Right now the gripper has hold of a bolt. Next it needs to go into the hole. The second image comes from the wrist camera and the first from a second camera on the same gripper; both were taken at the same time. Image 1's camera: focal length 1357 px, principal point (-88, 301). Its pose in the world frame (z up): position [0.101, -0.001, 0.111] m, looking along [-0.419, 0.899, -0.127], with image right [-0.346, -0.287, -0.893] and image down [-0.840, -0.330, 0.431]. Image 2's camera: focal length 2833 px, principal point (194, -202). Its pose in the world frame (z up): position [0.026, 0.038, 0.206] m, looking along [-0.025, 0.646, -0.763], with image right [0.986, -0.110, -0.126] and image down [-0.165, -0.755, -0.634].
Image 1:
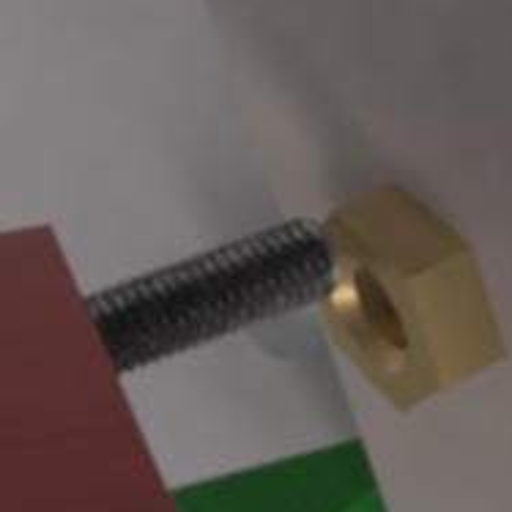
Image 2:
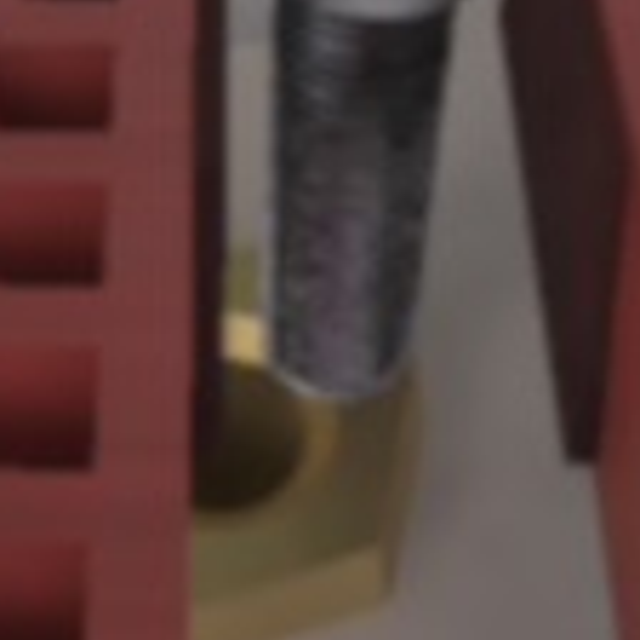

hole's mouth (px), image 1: (367, 314)
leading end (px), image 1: (316, 255)
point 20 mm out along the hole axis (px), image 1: (215, 391)
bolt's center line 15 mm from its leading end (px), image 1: (200, 298)
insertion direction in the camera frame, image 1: [0.89, -0.43, 0.13]
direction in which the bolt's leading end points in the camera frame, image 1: [0.92, -0.33, 0.20]
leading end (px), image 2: (335, 332)
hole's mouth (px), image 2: (220, 420)
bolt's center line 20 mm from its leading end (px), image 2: (350, 160)
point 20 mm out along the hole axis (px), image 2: (179, 254)
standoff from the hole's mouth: 3 mm
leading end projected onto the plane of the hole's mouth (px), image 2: (338, 352)
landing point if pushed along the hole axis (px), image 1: (335, 246)

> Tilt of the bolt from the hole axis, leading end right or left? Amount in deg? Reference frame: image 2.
left, 7 deg

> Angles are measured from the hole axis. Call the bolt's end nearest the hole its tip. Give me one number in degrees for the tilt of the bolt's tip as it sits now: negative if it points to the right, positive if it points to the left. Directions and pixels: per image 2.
+7°

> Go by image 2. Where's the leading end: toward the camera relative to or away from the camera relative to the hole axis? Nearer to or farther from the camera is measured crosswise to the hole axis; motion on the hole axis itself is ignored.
away

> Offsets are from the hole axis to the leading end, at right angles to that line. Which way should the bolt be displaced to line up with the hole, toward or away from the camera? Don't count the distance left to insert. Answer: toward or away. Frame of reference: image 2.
toward

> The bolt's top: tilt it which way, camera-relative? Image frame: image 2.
Away from the camera.

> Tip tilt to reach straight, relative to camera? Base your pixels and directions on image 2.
2° toward the camera.

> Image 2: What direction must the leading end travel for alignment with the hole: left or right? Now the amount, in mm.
left, 8 mm

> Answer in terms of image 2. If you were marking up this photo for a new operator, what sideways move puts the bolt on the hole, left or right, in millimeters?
Left, 8 mm
